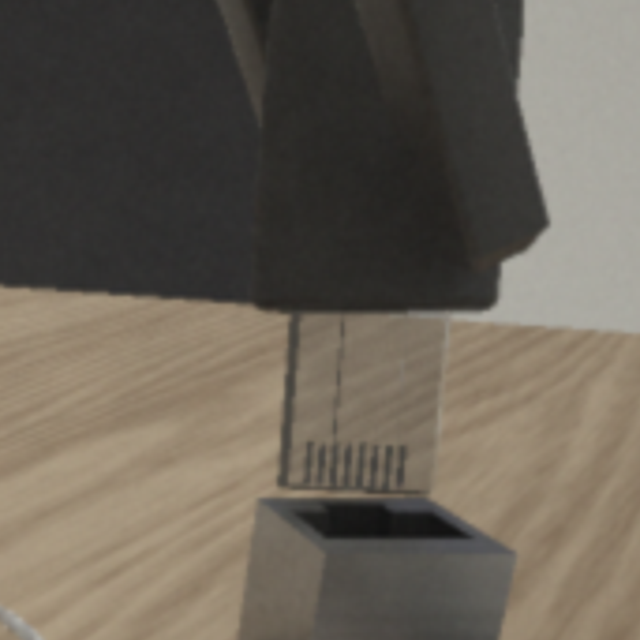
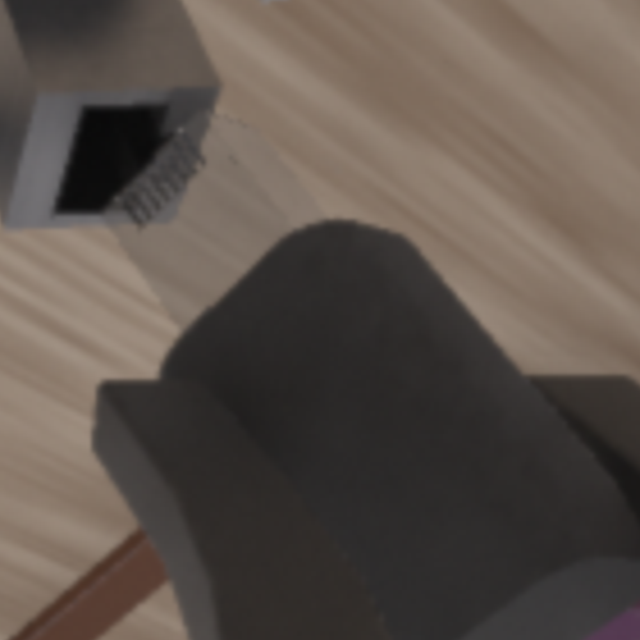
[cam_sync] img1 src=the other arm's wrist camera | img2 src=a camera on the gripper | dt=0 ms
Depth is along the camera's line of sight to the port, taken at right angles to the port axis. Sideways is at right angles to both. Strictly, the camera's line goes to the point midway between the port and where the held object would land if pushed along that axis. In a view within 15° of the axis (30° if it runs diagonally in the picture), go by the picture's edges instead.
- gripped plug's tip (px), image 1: (356, 490)
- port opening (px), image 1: (380, 524)
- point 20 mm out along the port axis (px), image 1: (424, 276)
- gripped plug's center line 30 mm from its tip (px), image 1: (385, 122)
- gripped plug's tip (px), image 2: (175, 169)
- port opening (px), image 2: (109, 160)
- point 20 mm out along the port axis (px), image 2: (185, 353)
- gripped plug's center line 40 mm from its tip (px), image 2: (491, 593)
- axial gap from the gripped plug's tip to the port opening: 1.4 mm
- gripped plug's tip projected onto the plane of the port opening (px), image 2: (170, 157)
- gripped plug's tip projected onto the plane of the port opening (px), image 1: (353, 506)
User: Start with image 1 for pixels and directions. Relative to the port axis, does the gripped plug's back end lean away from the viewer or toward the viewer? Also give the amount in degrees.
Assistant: away, 12°
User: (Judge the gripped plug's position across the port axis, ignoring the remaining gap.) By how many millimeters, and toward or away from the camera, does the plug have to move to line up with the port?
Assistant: 4.4 mm toward the camera.
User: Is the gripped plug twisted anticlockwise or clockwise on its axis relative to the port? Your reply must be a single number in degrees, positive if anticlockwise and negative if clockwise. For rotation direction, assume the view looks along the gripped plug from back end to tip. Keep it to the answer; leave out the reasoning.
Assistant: -30
